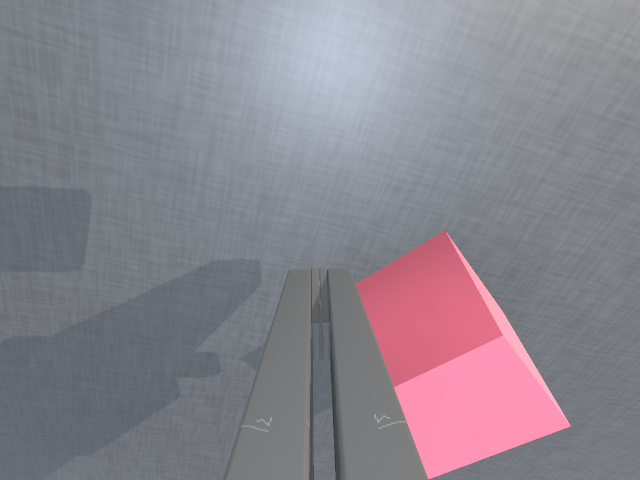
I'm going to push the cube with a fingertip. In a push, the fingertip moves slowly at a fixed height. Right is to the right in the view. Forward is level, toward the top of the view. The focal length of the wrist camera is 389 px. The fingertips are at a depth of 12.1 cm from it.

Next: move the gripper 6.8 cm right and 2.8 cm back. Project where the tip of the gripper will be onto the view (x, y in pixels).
(511, 343)

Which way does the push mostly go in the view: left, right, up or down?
right

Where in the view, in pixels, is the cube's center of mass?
(435, 353)

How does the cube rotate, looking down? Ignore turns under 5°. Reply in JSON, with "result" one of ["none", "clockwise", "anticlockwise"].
{"result": "clockwise"}
